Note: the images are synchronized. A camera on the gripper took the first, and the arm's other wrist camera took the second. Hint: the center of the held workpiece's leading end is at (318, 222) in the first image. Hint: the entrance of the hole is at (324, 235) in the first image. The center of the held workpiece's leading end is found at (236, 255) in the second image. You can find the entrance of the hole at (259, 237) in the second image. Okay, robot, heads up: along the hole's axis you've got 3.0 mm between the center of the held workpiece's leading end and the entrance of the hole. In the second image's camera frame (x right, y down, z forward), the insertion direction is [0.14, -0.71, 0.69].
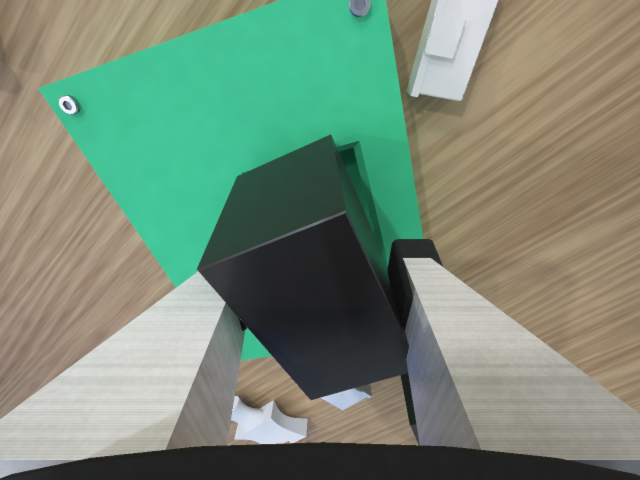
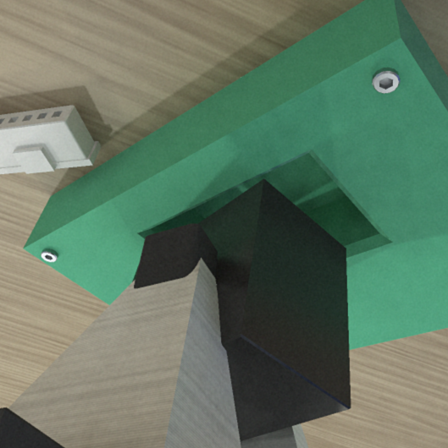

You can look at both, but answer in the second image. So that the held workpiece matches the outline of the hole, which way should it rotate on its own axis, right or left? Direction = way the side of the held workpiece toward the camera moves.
Right

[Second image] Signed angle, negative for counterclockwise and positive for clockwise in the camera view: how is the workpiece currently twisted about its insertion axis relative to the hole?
-7.5°

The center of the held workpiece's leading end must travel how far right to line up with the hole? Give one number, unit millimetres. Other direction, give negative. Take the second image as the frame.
+5

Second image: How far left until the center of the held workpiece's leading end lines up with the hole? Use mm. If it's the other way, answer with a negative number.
-5

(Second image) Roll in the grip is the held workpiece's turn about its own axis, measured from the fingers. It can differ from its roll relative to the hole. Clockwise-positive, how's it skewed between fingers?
-23.7°

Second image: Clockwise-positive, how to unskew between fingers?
+23.7°

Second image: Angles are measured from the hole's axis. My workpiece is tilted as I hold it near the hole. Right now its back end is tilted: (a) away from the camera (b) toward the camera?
b

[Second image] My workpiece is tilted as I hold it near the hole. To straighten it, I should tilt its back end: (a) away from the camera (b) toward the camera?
a

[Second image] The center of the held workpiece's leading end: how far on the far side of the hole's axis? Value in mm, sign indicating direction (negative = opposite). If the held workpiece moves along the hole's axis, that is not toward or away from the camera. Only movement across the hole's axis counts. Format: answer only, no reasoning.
+4

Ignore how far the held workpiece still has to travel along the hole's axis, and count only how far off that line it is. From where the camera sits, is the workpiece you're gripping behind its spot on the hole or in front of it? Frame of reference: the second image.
Behind

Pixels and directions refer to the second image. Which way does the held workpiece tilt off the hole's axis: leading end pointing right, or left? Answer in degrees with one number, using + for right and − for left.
+0.7
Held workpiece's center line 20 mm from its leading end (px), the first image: (321, 267)
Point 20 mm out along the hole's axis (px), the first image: (322, 278)
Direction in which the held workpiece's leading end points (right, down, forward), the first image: [-0.04, -0.55, 0.84]
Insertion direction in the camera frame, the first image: [0.03, -0.53, 0.85]
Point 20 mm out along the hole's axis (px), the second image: (249, 311)
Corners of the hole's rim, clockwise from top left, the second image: (148, 235), (308, 159), (380, 240), (223, 294)
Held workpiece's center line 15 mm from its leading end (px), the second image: (226, 307)
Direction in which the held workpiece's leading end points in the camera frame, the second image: [0.15, -0.65, 0.74]
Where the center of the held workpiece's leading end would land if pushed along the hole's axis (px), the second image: (237, 245)
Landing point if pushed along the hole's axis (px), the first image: (319, 217)
